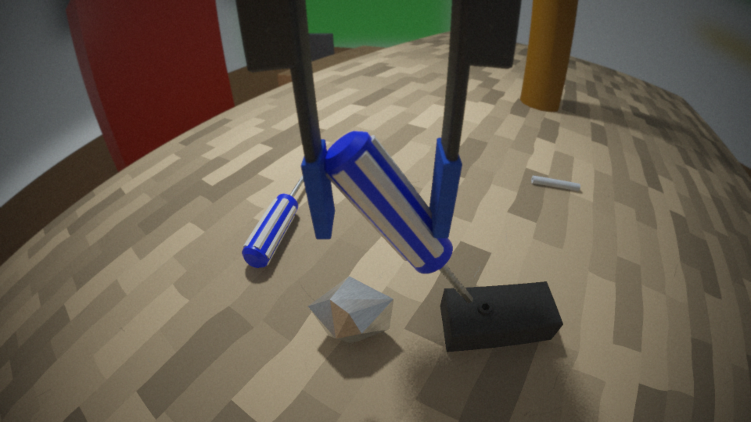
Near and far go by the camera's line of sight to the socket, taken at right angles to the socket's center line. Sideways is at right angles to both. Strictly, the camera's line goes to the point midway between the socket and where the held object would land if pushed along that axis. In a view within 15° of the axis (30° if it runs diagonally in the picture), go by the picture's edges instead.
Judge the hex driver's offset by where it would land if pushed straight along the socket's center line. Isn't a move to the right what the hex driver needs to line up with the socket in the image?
Yes
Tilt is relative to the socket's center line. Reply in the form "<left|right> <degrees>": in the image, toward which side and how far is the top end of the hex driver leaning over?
left 31
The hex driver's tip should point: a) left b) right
a
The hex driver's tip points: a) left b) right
b
